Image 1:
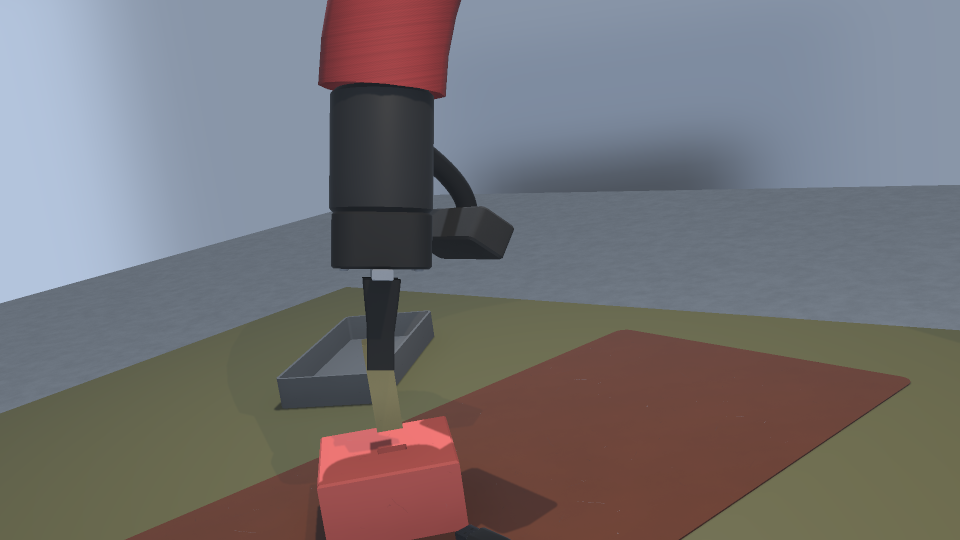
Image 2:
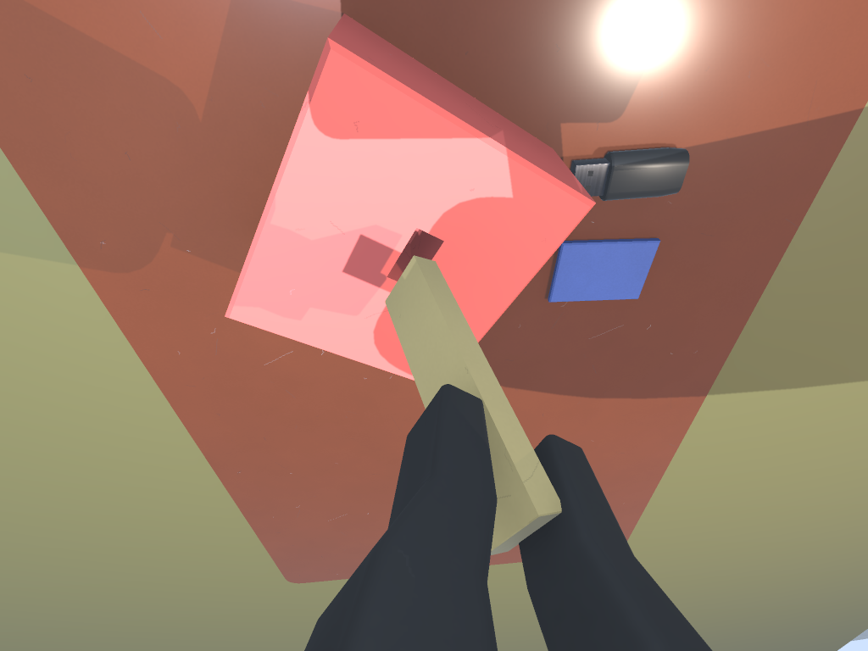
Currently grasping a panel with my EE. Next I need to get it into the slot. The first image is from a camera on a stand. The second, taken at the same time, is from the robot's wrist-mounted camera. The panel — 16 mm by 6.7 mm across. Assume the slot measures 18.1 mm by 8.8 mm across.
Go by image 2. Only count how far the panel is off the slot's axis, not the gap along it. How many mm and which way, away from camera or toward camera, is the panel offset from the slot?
1.9 mm toward the camera.
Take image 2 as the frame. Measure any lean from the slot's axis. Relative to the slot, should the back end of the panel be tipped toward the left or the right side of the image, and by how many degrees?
Toward the left side, 14.8 degrees
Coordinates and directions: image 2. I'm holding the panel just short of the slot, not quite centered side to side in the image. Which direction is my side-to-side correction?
Rightward.
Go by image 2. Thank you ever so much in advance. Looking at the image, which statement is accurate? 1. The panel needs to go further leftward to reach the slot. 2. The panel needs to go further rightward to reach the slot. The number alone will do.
2
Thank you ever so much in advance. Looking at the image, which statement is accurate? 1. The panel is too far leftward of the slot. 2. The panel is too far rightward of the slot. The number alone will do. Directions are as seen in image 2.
1
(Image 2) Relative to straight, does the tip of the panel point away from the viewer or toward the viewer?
toward
